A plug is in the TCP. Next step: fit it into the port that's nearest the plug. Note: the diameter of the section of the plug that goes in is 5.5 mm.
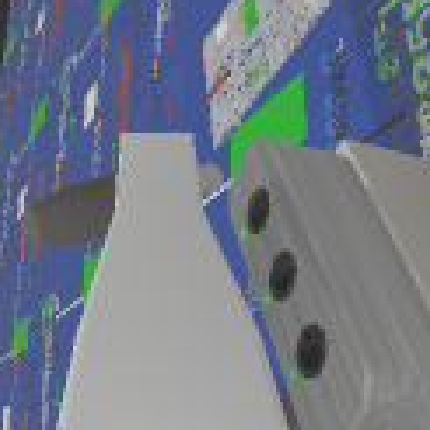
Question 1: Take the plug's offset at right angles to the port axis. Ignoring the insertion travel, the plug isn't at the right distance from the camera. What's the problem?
It's too close to the camera.

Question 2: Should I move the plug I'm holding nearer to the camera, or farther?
I should move it farther.

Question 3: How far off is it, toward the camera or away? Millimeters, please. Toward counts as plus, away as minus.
+3.0 mm

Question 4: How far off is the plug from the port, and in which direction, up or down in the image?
5.0 mm up

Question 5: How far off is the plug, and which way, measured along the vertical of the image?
5.0 mm toward the top

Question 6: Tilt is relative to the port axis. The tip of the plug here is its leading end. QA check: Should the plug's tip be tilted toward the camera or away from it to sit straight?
The tip should be tilted 9° toward the camera.

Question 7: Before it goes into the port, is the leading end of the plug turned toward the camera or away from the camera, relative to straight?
away

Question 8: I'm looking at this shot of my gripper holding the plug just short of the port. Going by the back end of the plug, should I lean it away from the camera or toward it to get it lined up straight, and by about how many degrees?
Away from the camera, 9°

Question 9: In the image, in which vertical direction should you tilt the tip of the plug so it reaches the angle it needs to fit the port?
Down

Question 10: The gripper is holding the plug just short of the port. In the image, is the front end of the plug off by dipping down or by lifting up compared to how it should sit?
up
